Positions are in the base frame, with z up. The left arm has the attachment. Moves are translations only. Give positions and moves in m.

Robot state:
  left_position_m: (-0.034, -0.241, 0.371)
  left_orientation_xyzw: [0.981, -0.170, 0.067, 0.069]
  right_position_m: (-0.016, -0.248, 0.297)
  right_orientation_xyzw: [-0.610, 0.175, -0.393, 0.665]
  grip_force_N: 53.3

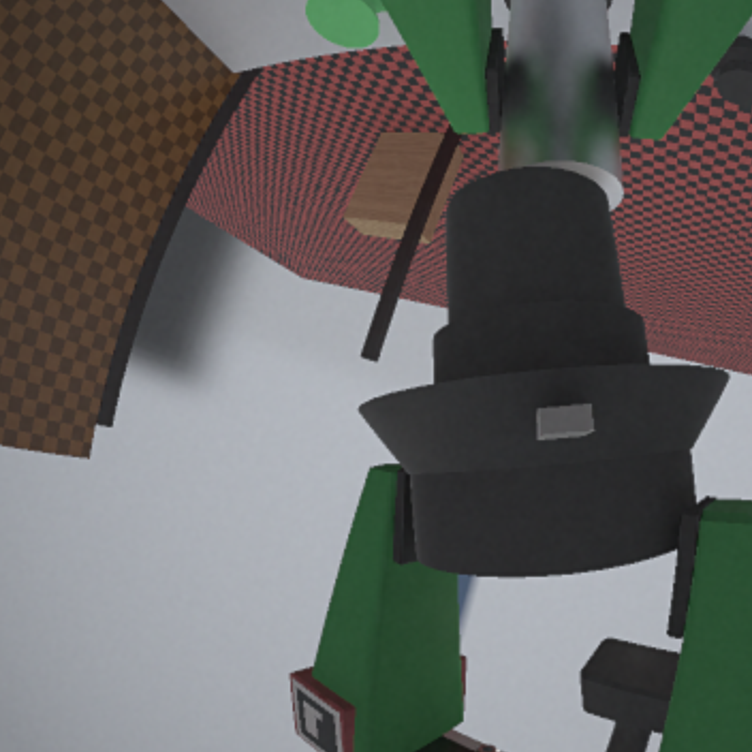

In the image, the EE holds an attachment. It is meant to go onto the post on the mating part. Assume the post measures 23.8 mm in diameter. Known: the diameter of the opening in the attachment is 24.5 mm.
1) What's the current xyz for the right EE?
(-0.016, -0.248, 0.297)

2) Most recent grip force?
53.3 N
